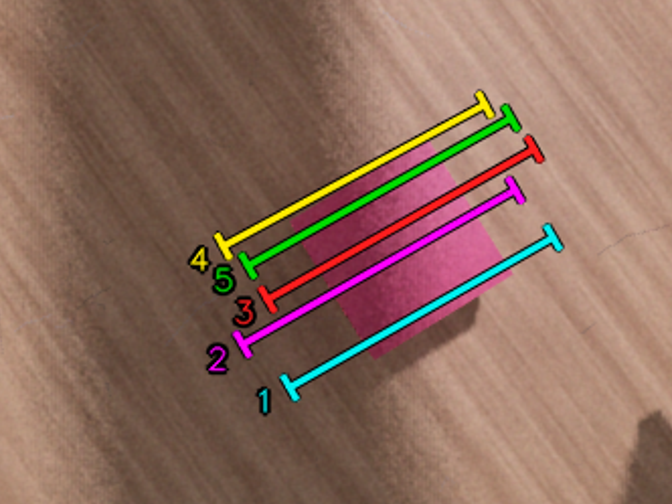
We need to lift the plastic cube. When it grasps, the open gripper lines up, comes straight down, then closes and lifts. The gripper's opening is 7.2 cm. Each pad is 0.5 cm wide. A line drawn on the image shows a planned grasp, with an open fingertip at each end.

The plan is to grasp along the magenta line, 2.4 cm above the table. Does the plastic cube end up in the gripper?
Yes
